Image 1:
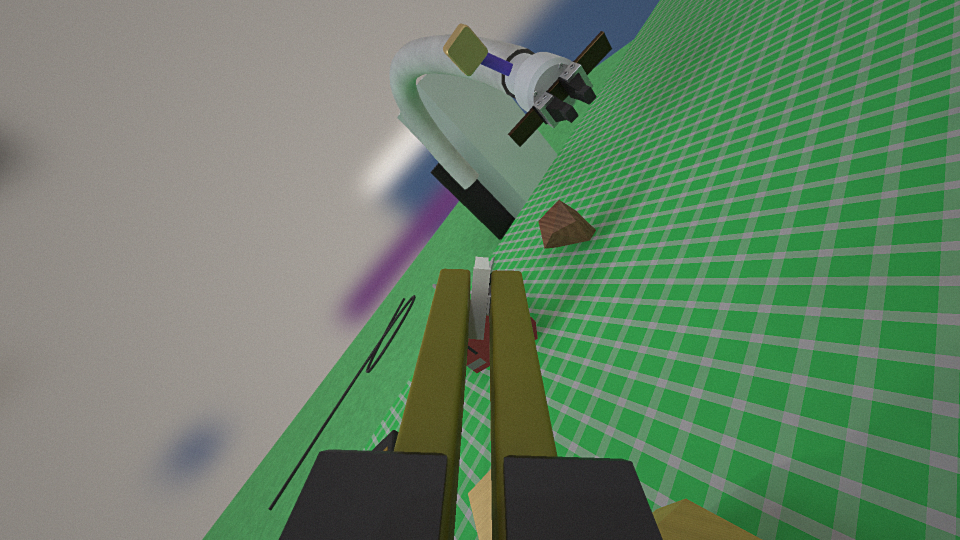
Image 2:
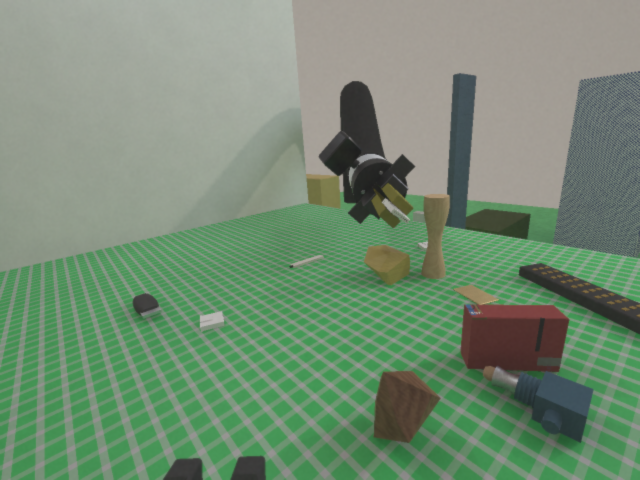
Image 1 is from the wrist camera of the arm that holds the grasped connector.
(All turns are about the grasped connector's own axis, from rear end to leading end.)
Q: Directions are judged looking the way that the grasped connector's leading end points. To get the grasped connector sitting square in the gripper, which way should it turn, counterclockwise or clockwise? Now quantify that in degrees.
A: Counterclockwise, 3°
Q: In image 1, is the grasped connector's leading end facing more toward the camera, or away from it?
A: Away
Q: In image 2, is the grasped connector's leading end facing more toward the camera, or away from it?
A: Toward
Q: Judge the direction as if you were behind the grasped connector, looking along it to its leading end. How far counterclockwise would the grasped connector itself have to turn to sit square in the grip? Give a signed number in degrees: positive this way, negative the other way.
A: +3
